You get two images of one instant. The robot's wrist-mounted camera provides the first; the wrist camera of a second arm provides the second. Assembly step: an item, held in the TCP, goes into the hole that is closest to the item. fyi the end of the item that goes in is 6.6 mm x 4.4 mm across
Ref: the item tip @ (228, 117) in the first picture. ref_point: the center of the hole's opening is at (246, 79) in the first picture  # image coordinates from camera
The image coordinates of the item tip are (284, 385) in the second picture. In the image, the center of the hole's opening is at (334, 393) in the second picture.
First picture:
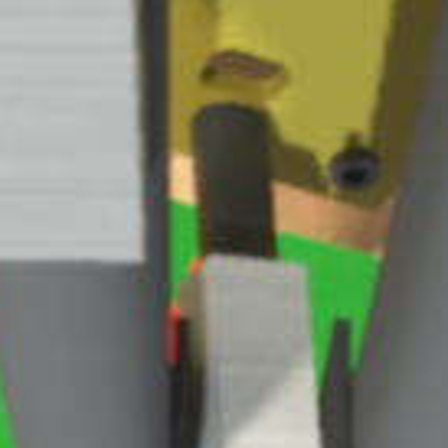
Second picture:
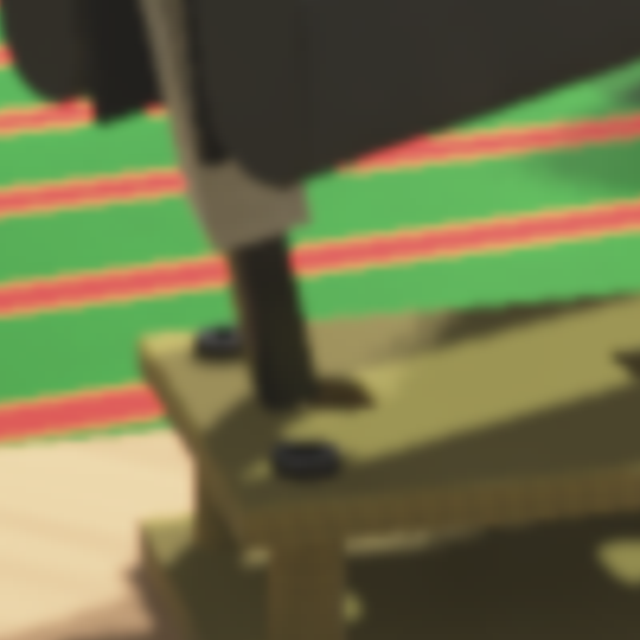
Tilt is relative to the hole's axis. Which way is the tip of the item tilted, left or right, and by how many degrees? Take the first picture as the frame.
Left, 4 degrees
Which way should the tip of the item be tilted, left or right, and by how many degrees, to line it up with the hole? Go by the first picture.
Right, 4 degrees
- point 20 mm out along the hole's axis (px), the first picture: (246, 272)
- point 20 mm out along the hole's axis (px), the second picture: (334, 118)
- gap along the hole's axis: 0.001 m
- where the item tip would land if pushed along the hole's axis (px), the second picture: (284, 398)
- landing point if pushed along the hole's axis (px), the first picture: (228, 108)
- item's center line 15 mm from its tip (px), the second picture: (246, 201)
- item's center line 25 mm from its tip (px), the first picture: (248, 396)
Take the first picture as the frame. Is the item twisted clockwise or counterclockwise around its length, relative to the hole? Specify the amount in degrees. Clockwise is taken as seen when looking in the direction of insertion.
clockwise, 1 deg
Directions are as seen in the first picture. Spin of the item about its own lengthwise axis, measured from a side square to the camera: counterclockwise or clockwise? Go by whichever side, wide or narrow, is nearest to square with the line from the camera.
clockwise
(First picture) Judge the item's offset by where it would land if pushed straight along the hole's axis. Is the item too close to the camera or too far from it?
Too far
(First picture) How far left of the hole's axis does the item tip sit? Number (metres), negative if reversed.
0.002
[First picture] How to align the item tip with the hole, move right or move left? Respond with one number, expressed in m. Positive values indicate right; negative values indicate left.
0.002
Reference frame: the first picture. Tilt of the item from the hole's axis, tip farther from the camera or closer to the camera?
closer
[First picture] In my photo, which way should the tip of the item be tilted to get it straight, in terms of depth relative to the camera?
Away from the camera
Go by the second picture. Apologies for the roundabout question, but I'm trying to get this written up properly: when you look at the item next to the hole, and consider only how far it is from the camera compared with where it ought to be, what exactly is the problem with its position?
It's too close to the camera
